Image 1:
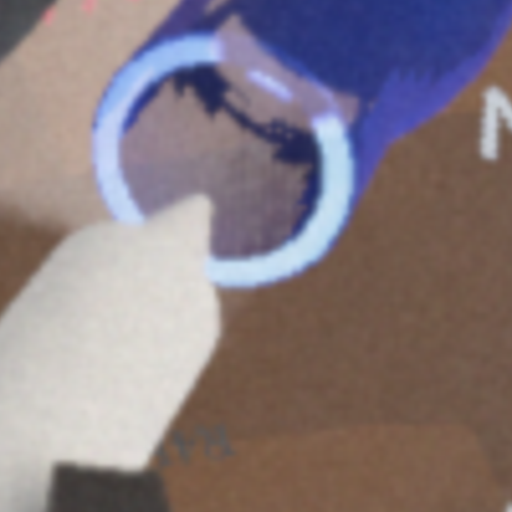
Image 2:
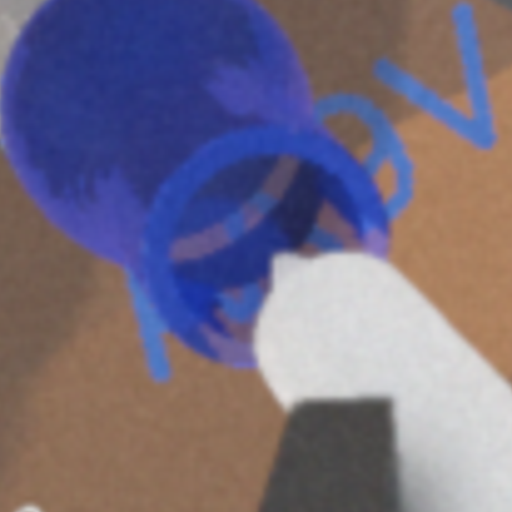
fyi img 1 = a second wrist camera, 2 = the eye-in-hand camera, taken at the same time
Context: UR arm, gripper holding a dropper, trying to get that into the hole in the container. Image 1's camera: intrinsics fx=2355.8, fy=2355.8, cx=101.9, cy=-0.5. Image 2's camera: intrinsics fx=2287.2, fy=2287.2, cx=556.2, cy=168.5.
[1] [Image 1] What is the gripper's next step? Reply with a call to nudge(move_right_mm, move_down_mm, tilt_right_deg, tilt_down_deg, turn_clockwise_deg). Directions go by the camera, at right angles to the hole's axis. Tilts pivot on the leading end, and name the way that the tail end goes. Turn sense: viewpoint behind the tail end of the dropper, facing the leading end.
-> nudge(-0.2, -0.8, 0, 0, 0)
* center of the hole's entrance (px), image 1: [220, 162]
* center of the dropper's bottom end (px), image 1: [199, 205]
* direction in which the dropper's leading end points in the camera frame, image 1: [0.31, -0.31, 0.90]
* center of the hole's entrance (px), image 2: [269, 250]
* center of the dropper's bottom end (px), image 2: [283, 265]
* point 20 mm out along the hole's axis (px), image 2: [325, 320]
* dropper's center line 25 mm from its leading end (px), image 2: [362, 361]
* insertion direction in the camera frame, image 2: [-0.34, -0.25, 0.91]
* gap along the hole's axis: 7.0 mm
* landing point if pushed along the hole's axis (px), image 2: [264, 242]
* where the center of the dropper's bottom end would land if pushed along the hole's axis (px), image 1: [222, 171]
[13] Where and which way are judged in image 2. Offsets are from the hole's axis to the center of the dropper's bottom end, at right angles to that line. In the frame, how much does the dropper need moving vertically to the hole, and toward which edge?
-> 0.7 mm, toward the bottom edge
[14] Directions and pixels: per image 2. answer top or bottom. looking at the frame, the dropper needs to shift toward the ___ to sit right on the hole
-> bottom
